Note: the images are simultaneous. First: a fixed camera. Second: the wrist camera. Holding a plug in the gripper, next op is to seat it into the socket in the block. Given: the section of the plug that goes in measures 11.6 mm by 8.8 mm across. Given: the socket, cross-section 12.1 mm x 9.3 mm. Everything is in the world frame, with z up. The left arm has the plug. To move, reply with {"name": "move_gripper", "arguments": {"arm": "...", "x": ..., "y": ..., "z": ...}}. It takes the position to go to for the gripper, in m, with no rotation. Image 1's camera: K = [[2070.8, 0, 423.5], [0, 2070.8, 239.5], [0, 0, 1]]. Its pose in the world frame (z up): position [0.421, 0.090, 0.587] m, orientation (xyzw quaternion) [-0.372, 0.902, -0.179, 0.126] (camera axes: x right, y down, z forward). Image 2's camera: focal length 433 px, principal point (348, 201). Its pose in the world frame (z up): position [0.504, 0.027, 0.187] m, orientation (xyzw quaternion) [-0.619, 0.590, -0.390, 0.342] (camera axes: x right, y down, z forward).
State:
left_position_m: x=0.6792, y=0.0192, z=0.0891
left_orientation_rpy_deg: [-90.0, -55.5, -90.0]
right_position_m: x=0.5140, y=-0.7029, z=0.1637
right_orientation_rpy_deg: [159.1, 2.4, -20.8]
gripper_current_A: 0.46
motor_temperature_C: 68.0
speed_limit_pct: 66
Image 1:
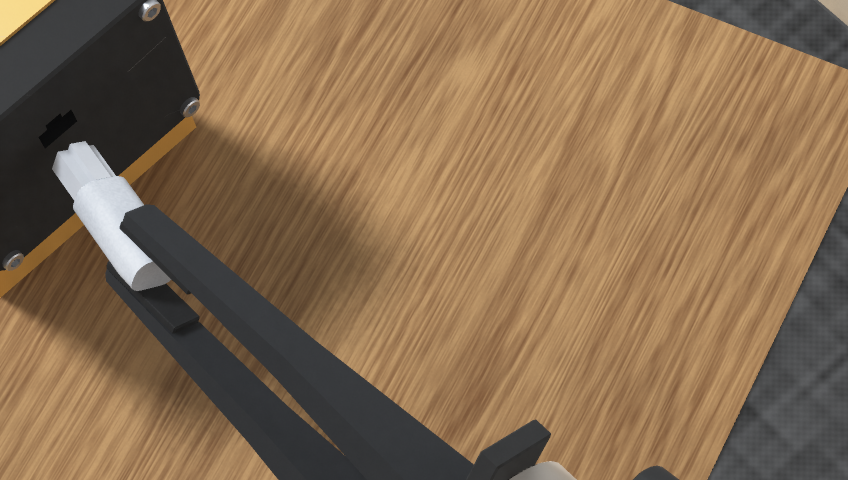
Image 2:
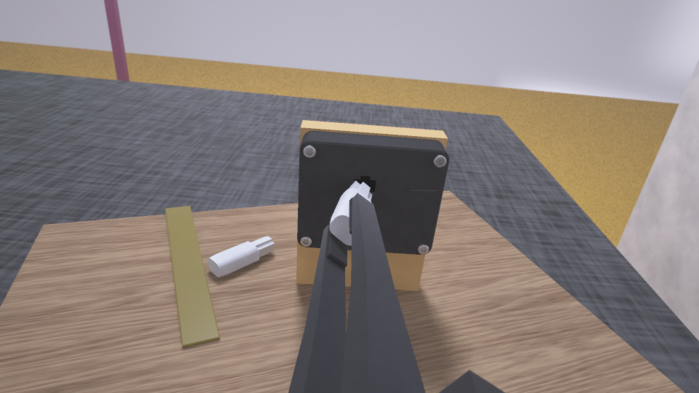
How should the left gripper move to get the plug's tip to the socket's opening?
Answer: {"name": "move_gripper", "arguments": {"arm": "left", "x": 0.6893, "y": 0.0164, "z": 0.0882}}
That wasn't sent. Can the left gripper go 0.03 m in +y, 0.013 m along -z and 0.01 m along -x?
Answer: {"name": "move_gripper", "arguments": {"arm": "left", "x": 0.6692, "y": 0.0492, "z": 0.0761}}
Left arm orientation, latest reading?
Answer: [-90.0, -55.5, -90.0]
